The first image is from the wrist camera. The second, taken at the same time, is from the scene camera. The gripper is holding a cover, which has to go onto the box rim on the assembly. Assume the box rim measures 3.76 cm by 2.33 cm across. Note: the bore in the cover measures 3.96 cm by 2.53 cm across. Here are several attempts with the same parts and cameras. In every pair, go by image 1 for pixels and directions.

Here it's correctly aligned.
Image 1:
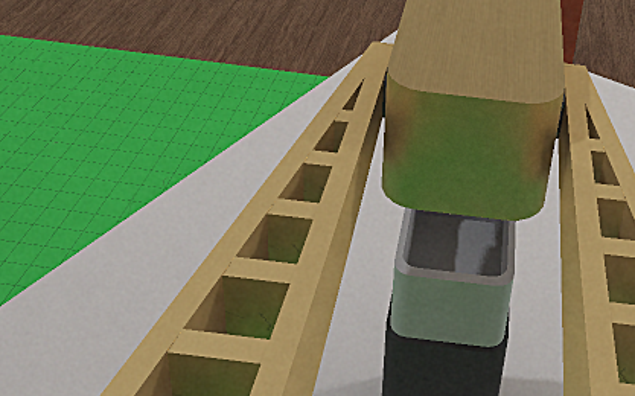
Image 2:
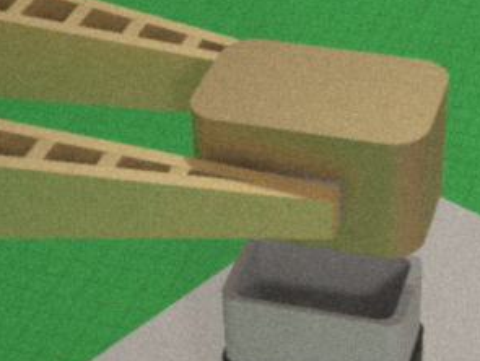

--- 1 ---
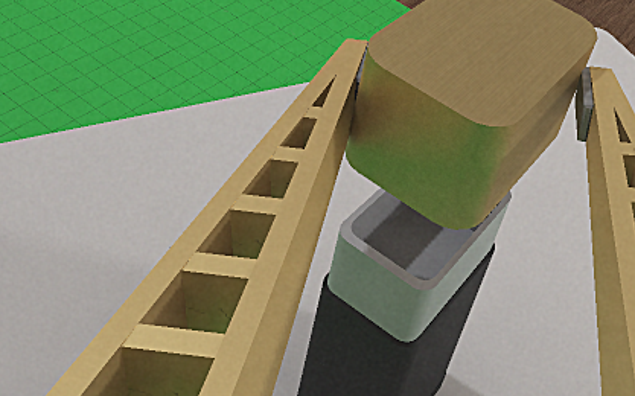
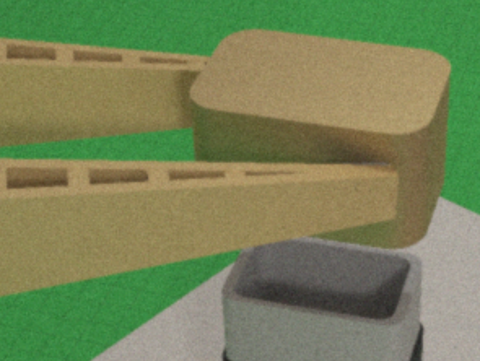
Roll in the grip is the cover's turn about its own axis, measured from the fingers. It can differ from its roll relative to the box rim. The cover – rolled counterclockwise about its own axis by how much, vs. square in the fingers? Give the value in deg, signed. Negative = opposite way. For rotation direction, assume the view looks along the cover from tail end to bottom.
-27

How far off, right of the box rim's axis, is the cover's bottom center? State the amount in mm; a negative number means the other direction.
+0.9

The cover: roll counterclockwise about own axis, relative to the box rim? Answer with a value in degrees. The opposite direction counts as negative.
0

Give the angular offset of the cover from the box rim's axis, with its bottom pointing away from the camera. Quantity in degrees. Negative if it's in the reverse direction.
0
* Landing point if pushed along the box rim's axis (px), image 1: (434, 211)

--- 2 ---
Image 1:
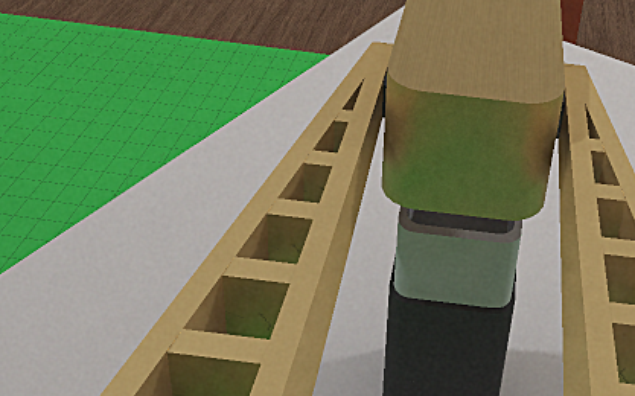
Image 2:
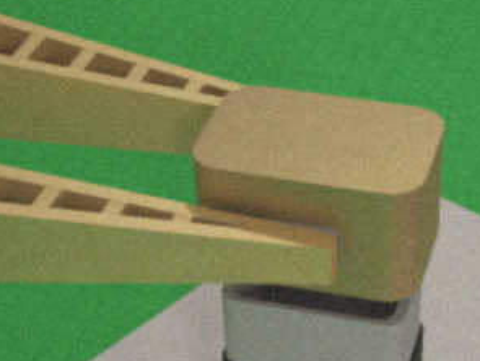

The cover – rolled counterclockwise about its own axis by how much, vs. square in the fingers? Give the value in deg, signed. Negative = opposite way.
0

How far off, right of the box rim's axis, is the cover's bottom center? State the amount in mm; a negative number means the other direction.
-0.1

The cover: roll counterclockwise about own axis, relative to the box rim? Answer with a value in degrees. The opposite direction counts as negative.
0

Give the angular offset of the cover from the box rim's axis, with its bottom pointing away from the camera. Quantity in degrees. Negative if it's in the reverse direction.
0
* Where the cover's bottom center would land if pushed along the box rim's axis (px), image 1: (464, 174)
